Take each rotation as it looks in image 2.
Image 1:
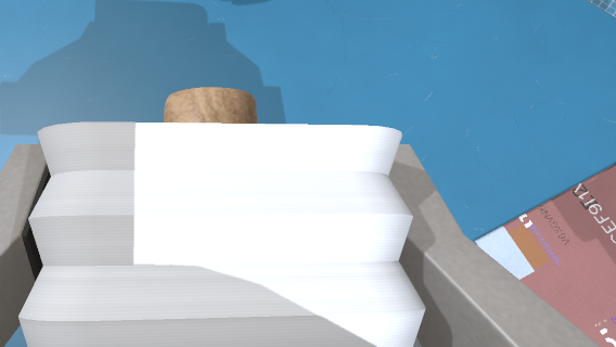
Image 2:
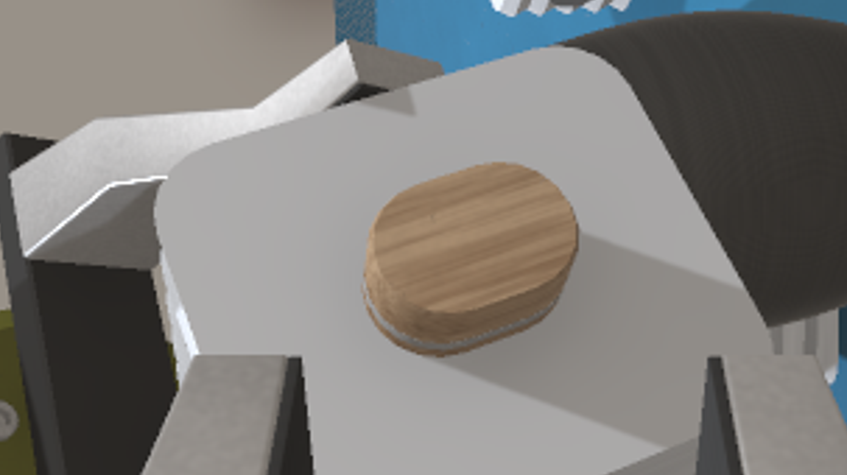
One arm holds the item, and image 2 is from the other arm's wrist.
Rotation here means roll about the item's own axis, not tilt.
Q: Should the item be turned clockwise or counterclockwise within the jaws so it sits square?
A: Clockwise

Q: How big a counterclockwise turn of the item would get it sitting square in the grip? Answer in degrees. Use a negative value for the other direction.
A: -6
